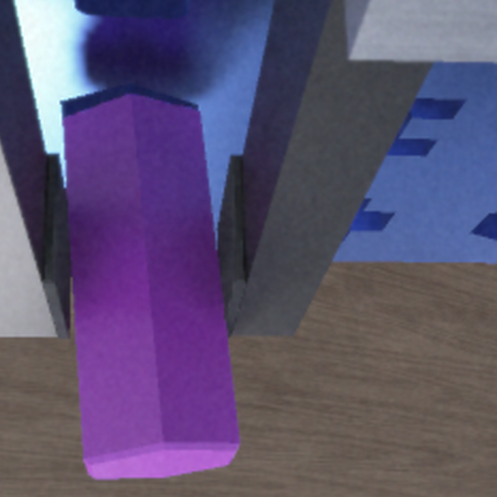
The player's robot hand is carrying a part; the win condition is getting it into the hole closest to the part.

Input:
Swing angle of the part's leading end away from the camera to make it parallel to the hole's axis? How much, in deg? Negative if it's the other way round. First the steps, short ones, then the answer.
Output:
Leading end at (131, 130)
50 mm back along its center line: (157, 412)
If it were straight, that would be at (129, 417)
The difference has a component of 3.0 px towards the camera
At about 1.06 px/mm, that's 3.0 / 1.06 = 2.8 mm
Its back end leans asin(2.8 / 50) = 3° that way, so its leading end points away from the camera
So: -3
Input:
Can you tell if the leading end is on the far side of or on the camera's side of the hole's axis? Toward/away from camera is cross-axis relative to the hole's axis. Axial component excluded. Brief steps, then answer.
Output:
Leading end at (131, 130), hole at (129, 120)
Gap along the axis ≈ 5.7 mm
Pushed straight in, it lands at (132, 101)
Its miss has a component of 19.8 px towards the camera
Scale that way ≈ 2.59 px/mm
Offset = 19.8 / 2.59 = 7.6 mm
So: camera's side
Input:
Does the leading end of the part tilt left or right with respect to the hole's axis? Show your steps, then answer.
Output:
Leading end at (131, 130)
50 mm back along its center line: (157, 412)
If it were straight, that would be at (129, 417)
The difference has a component of 27.5 px right
At about 6.37 px/mm, that's 27.5 / 6.37 = 4.3 mm
Its back end leans asin(4.3 / 50) = 5° that way, so its leading end points left
So: left
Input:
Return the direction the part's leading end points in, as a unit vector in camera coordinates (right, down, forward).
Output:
[-0.11, -0.93, 0.34]
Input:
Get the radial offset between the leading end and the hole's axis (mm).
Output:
7.7 mm
